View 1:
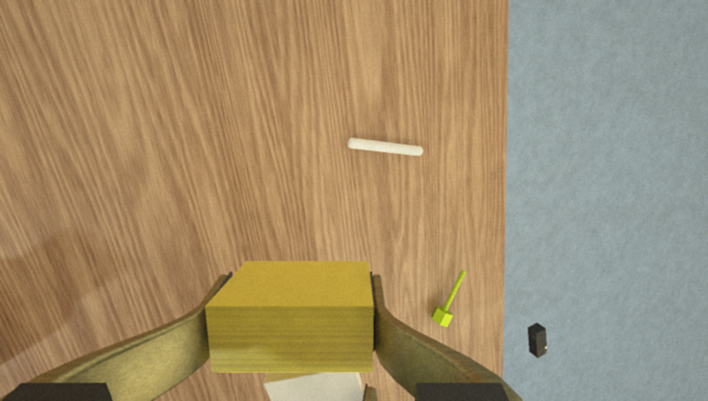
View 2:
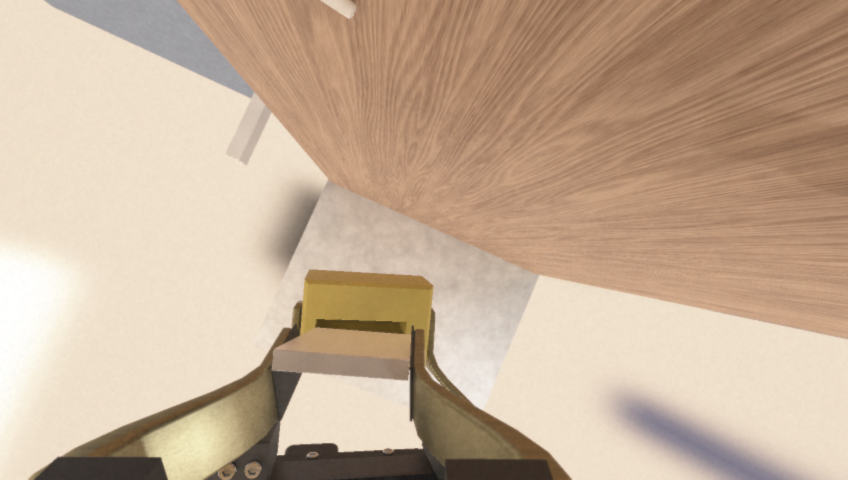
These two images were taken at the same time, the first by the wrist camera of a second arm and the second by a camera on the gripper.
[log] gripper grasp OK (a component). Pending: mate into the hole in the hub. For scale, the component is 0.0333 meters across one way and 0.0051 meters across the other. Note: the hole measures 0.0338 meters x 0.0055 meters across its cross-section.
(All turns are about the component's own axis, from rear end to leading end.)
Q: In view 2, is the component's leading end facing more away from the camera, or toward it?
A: away

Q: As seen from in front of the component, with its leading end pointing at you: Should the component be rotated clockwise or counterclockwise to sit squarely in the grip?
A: clockwise
